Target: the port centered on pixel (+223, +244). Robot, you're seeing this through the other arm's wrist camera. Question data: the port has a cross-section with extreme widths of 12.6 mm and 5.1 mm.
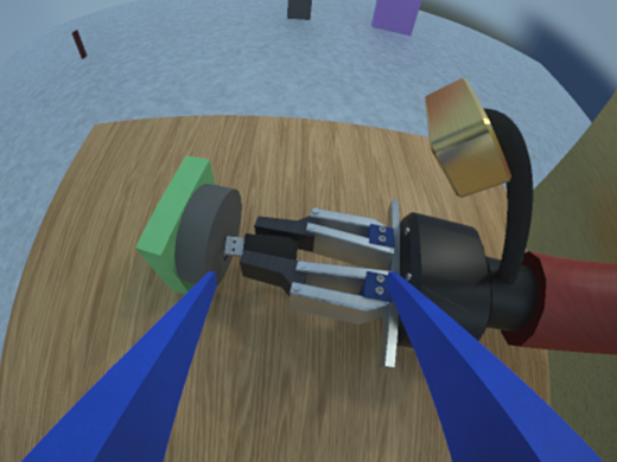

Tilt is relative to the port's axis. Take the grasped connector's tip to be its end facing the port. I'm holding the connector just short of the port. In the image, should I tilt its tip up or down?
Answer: Up
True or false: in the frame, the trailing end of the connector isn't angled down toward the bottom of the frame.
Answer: True
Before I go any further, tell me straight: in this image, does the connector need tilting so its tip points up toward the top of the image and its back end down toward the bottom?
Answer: Yes
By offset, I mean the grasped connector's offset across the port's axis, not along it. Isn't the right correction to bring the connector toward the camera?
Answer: No
